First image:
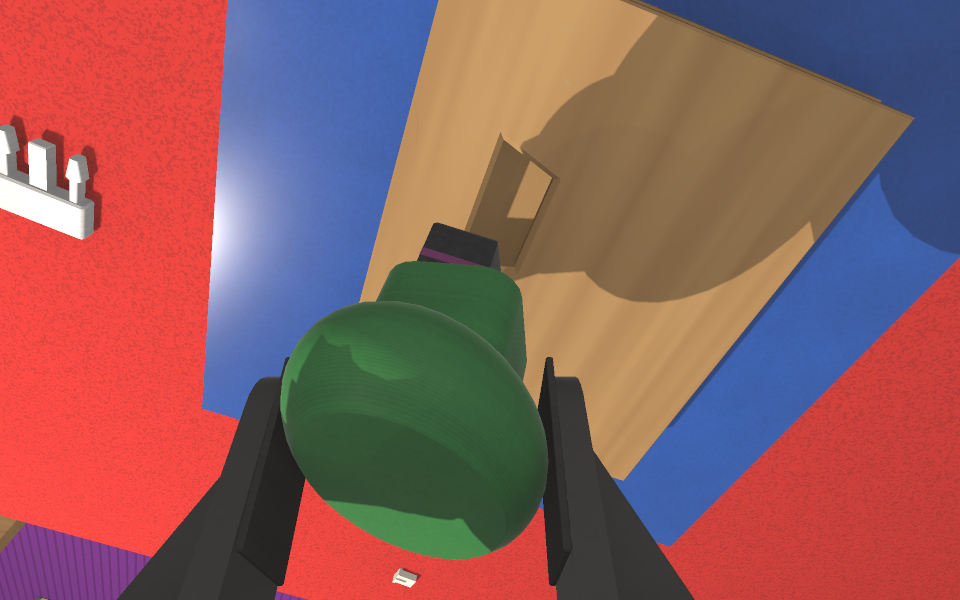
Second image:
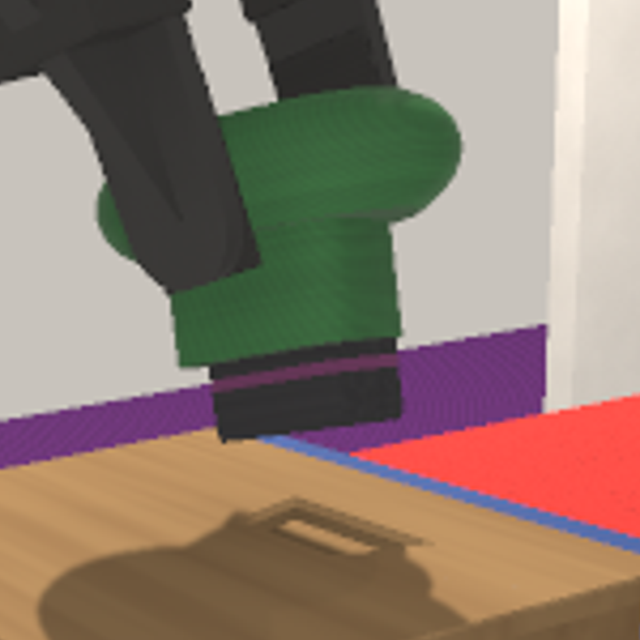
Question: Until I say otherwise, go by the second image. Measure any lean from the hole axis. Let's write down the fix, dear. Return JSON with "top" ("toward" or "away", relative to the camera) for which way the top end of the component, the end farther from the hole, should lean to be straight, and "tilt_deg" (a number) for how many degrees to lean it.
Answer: {"top": "toward", "tilt_deg": 14}

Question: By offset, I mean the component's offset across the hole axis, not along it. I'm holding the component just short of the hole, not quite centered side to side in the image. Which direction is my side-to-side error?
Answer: Leftward.

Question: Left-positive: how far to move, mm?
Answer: -2.8 mm

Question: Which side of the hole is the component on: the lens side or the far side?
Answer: the far side

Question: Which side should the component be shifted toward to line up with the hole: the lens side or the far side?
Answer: the lens side

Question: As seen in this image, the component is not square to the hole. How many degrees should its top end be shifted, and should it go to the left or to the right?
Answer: 6 degrees, to the right
